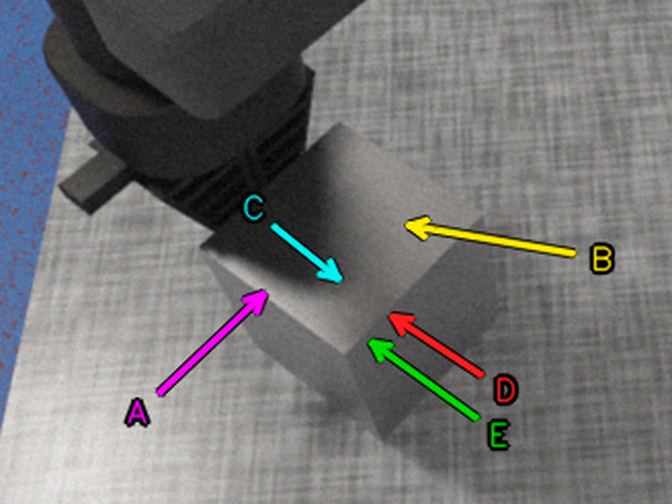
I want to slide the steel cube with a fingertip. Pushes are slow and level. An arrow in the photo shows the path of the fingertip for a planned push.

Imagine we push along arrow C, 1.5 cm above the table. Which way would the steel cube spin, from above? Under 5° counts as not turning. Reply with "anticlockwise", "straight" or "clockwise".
straight
